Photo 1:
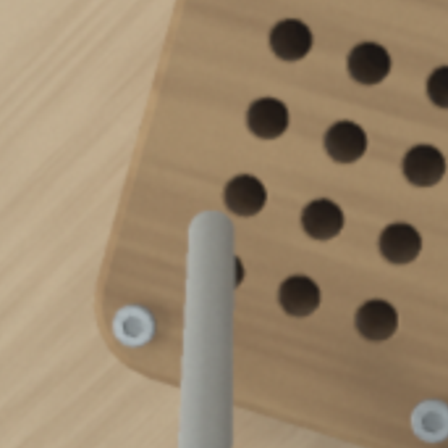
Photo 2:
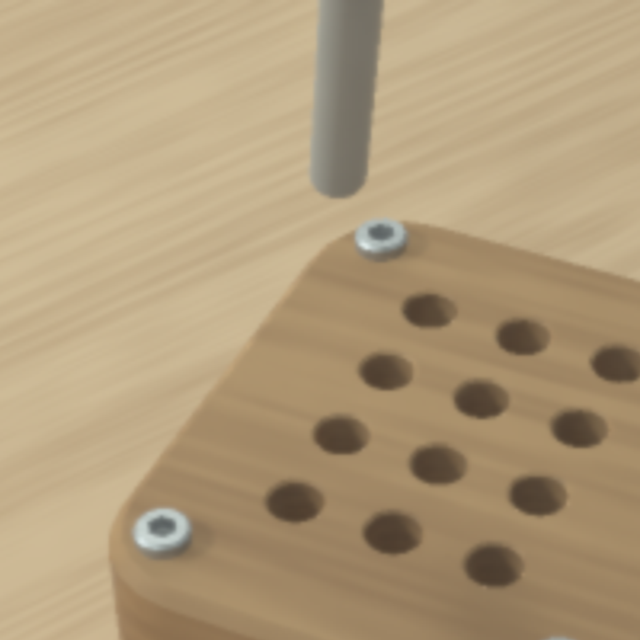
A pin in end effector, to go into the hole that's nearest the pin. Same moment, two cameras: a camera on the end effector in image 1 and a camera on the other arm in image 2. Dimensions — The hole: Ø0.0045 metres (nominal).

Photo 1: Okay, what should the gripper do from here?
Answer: Swing the pin's tail end 7° left and 20° toward the top of the picture, pivoting on its leading end. Then slide it straight in.
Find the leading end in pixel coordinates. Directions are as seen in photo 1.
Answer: (211, 230)
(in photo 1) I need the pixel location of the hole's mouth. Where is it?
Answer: (245, 195)
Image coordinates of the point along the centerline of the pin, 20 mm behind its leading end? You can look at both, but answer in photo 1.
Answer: (208, 345)
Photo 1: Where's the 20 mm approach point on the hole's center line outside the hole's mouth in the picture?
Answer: (219, 222)
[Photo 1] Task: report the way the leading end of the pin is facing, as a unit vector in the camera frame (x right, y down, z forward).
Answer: [0.01, -0.46, 0.89]
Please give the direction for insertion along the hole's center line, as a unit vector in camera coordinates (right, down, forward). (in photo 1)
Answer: [0.13, -0.12, 0.98]
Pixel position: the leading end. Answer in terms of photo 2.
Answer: (338, 173)
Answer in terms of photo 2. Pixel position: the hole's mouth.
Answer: (342, 433)
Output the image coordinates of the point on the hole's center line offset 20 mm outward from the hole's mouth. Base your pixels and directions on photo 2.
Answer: (339, 232)
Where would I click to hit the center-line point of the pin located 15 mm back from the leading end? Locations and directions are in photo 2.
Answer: (347, 50)
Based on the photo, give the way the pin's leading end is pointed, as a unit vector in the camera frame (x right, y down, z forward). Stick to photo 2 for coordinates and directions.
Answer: [0.02, 0.32, 0.95]
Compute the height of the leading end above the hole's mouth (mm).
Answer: 25.3
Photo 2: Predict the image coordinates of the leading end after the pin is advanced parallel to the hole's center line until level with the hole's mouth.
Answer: (342, 433)
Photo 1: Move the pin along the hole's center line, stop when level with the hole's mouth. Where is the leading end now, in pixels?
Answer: (245, 195)
